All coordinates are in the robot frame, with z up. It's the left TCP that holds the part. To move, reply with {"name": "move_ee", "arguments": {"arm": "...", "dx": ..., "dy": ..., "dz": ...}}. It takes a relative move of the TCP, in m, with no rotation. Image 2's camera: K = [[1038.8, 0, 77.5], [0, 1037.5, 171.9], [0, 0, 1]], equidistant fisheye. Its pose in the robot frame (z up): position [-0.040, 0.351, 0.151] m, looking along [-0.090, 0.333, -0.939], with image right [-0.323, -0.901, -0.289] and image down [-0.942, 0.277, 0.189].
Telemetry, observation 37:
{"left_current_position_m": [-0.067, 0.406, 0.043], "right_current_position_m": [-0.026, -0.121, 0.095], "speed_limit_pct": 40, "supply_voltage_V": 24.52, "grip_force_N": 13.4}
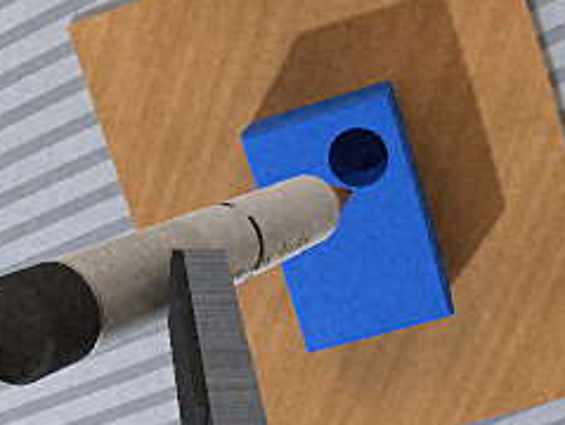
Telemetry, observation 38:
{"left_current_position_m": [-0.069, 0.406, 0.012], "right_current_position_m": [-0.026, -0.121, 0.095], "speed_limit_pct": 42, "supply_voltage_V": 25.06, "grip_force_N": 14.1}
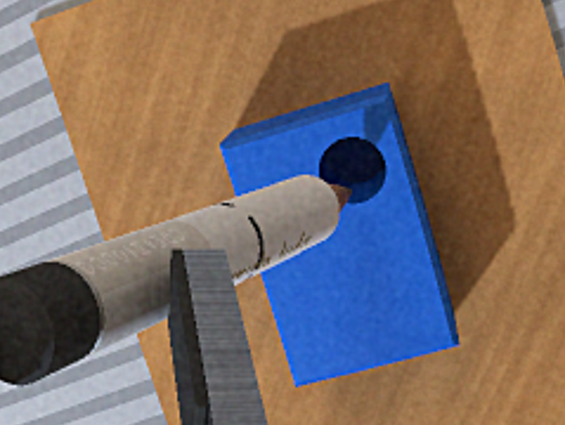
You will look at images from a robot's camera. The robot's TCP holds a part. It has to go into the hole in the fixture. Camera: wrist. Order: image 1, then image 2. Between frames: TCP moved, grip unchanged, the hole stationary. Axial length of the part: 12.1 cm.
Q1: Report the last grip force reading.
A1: 14.1 N

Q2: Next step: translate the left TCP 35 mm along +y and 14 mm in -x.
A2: {"name": "move_ee", "arguments": {"arm": "left", "dx": -0.014, "dy": 0.035, "dz": 0.000}}

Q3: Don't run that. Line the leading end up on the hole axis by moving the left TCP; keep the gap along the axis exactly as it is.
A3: {"name": "move_ee", "arguments": {"arm": "left", "dx": 0.003, "dy": -0.002, "dz": 0.000}}
